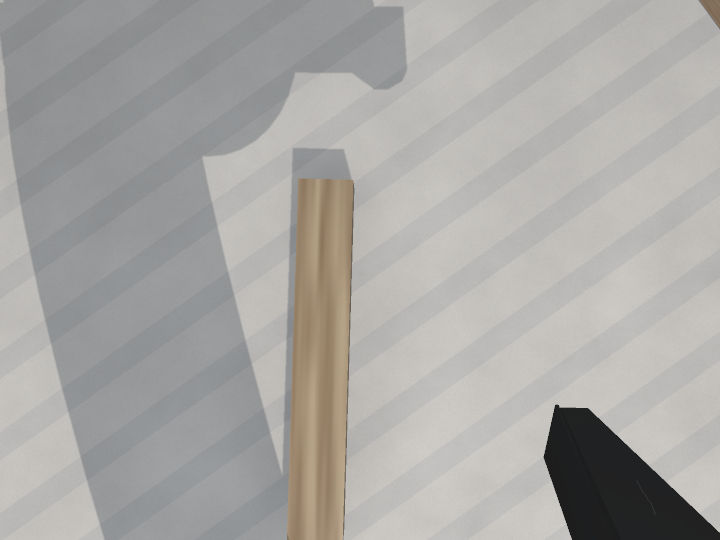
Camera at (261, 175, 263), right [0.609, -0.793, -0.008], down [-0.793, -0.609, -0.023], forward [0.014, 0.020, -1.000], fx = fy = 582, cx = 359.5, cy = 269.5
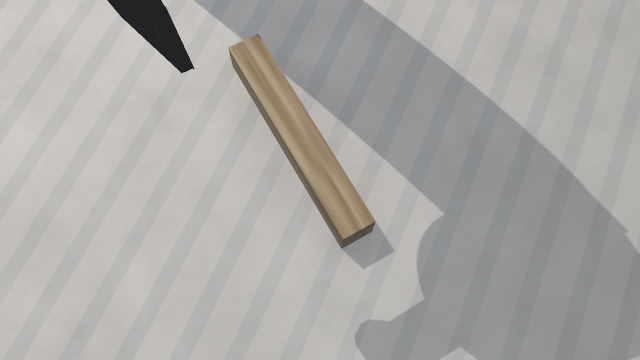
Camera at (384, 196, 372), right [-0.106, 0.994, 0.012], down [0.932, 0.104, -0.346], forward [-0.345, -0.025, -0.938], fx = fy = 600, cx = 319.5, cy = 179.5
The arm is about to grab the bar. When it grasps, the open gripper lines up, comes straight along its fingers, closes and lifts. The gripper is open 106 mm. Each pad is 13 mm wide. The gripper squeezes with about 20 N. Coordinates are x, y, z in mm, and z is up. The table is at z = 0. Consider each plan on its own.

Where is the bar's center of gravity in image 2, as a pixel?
(298, 137)

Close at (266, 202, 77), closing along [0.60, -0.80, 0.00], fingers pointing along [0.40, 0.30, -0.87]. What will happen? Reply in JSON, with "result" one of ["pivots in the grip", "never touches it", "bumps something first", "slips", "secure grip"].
{"result": "never touches it"}

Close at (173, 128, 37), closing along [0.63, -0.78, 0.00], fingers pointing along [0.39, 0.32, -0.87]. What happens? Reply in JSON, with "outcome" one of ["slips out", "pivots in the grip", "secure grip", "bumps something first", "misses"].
{"outcome": "misses"}
